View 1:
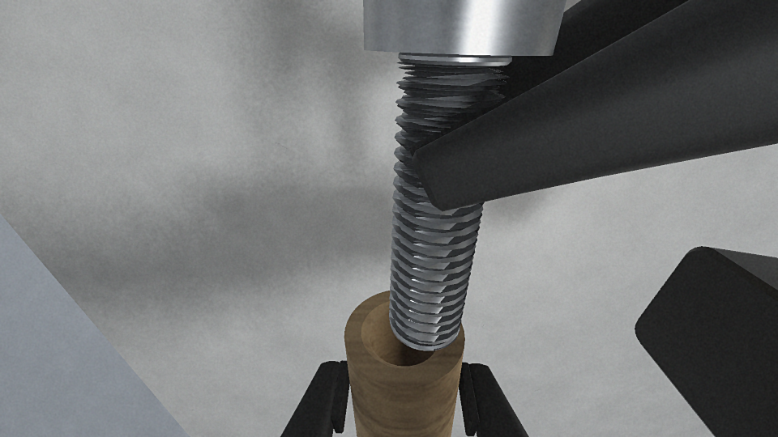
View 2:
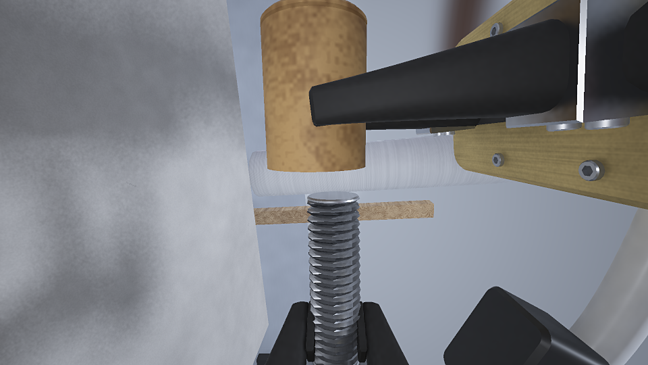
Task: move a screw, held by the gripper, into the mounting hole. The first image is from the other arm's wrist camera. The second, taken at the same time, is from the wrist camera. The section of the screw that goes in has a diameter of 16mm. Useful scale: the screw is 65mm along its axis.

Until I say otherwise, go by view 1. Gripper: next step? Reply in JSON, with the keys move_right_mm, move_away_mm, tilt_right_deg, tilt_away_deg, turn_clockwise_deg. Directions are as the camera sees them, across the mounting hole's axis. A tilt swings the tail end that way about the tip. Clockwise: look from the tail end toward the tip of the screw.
{"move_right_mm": -4.6, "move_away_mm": 4.7, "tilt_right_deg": -2, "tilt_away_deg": 0, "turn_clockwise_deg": 0}
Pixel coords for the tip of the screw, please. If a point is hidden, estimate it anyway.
[424, 322]
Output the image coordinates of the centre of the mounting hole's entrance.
[404, 329]
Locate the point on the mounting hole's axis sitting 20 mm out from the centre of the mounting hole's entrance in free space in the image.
[404, 265]
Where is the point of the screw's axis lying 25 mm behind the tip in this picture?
[434, 225]
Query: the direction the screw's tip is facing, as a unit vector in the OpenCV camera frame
[-0.02, 0.87, 0.49]
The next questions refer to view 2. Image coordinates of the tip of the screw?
[333, 195]
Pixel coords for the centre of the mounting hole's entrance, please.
[316, 166]
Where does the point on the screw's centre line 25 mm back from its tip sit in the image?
[334, 275]
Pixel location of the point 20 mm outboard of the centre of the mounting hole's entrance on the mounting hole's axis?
[317, 228]
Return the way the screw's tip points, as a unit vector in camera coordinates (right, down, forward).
[-0.02, -0.99, -0.12]
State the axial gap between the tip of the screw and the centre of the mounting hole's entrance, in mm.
8.1
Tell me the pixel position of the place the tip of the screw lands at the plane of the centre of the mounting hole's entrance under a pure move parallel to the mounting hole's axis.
[332, 167]
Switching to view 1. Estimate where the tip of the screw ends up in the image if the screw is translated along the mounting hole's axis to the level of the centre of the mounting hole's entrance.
[422, 346]
